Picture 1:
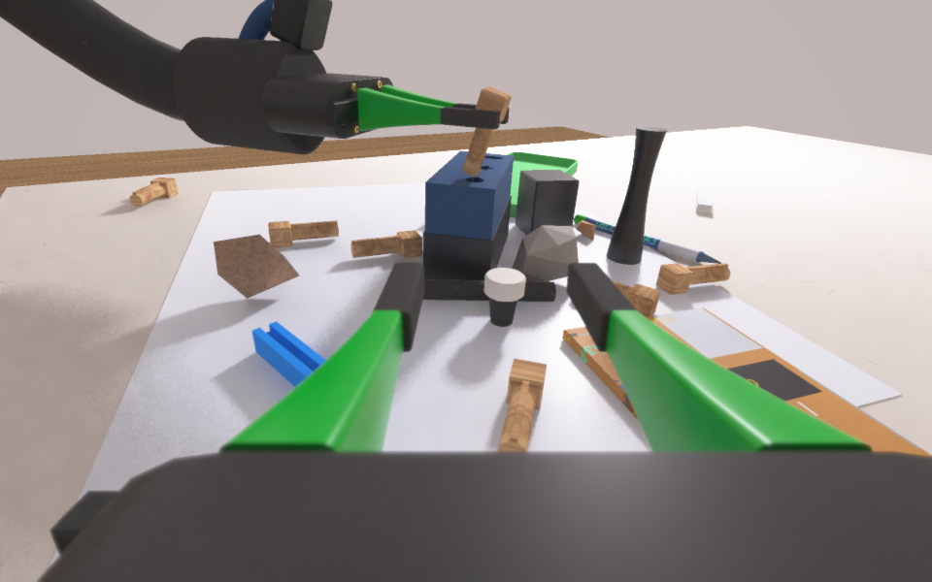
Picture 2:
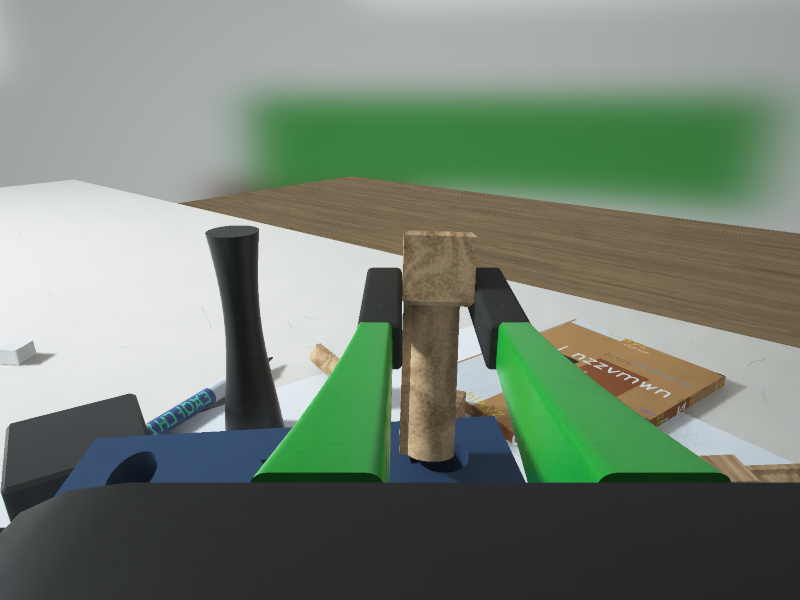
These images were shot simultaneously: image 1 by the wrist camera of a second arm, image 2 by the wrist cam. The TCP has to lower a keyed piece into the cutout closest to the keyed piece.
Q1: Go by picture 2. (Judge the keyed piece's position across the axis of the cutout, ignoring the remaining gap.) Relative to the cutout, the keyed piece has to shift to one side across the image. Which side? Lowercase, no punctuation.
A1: right

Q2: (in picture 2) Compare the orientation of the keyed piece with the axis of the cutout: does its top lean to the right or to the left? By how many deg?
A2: 0 degrees

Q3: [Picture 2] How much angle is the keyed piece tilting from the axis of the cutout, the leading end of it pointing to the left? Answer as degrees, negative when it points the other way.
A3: 0

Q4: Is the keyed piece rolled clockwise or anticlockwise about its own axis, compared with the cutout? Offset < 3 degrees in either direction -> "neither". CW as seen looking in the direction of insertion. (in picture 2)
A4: clockwise

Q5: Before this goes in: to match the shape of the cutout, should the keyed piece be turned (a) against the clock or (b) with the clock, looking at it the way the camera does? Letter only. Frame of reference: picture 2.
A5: a

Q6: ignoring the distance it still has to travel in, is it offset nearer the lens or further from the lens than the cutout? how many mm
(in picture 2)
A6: nearer the lens, 4.2 mm

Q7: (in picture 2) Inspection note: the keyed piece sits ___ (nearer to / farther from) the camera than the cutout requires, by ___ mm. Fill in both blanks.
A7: Nearer to, 4.2 mm

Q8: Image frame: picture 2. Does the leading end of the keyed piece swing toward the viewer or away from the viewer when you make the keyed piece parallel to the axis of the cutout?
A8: away
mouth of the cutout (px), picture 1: (474, 180)
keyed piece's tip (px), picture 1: (470, 172)
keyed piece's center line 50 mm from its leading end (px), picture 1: (496, 94)
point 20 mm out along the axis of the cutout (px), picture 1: (476, 148)
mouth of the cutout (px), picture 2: (442, 455)
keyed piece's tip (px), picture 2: (430, 452)
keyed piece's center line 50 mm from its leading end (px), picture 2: (437, 238)
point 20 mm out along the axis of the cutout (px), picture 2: (445, 383)
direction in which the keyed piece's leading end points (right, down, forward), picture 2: [-0.03, 1.00, 0.08]
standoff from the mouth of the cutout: 3.9 mm
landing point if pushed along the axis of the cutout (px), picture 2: (430, 466)
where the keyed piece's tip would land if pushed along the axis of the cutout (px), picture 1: (470, 178)
